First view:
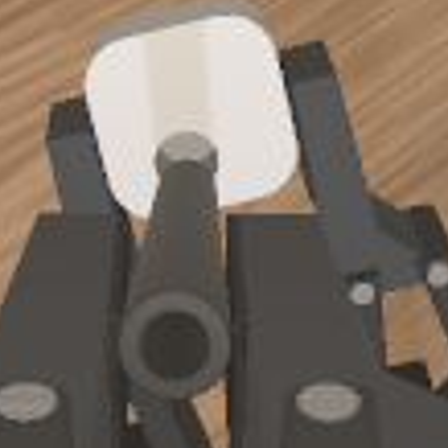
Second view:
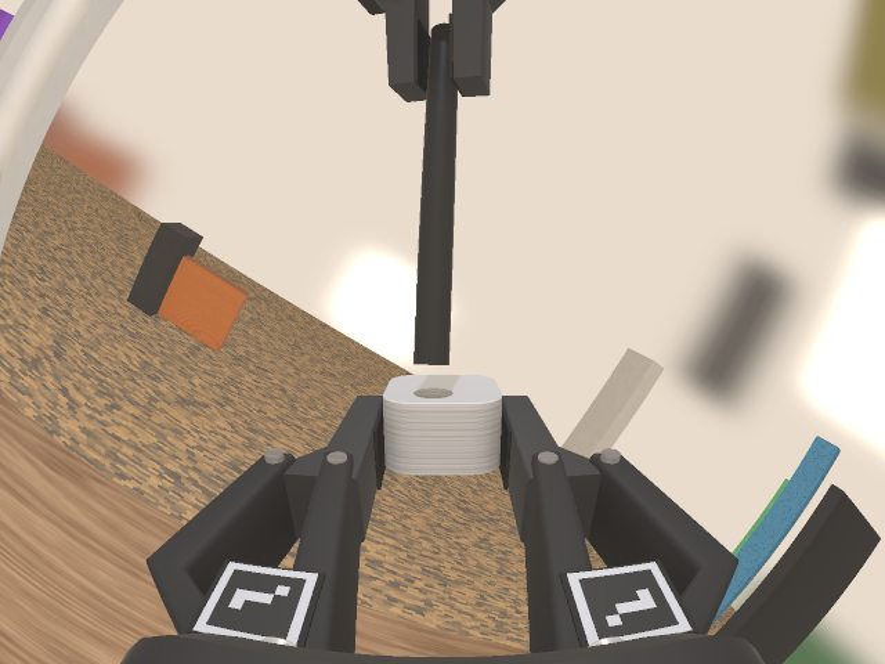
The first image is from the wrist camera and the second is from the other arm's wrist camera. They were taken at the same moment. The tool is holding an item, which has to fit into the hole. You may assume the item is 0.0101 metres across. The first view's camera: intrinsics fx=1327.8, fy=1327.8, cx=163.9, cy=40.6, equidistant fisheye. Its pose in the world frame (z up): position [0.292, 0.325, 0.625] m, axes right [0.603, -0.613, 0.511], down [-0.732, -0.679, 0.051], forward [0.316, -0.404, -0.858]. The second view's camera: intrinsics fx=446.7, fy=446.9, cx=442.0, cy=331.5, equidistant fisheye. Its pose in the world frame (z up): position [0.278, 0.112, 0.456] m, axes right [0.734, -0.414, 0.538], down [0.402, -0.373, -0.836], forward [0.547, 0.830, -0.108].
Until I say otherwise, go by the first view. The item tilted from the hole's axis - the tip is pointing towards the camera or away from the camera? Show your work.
Tip at (186, 188)
50 mm back along its center line: (183, 232)
If it were straight, that would be at (187, 303)
The difference has a component of 68.1 px towards the camera
At about 6.83 px/mm, that's 68.1 / 6.83 = 10.0 mm
Its back end leans asin(10.0 / 50) = 12° that way, so its tip points away from the camera
=> Away
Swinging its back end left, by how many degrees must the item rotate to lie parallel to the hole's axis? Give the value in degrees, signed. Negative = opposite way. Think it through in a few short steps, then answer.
Tip at (186, 188)
50 mm back along its center line: (183, 232)
If it were straight, that would be at (187, 303)
The difference has a component of 3.7 px left
At about 7.39 px/mm, that's 3.7 / 7.39 = 0.5 mm
Its back end leans asin(0.5 / 50) = 1° that way, so its tip points right
=> -1
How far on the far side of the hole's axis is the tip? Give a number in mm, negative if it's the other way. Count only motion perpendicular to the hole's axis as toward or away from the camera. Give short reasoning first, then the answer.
The first view: tip at (186, 188), hole at (186, 161)
The second view: tip at (431, 364), hole at (433, 393)
Let g be the gap along the axis, d the offset away from the first view's camera, and s the offset to the right in the first view
s ≈ 0.0 mm
In the first view it looks 4.5 mm out along the axis: 0.3 g + 0.96 d = 4.5
In the second view it looks 7.9 mm out along the axis: 0.96 g - 0.25 d - 0.06 s = 7.9
Solving: g = 8.7 mm, d = 2.0 mm
=> 2.0
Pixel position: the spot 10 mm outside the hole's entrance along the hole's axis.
(186, 179)
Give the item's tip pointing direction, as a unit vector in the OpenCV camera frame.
[0.03, -0.01, 1.00]
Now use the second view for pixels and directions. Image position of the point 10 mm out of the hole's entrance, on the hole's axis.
(433, 359)
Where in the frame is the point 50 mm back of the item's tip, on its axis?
(437, 194)
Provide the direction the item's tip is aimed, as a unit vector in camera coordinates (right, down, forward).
[-0.04, 1.00, -0.07]
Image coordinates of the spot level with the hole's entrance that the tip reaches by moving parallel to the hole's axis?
(431, 394)
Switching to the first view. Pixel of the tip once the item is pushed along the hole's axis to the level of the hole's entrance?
(186, 172)
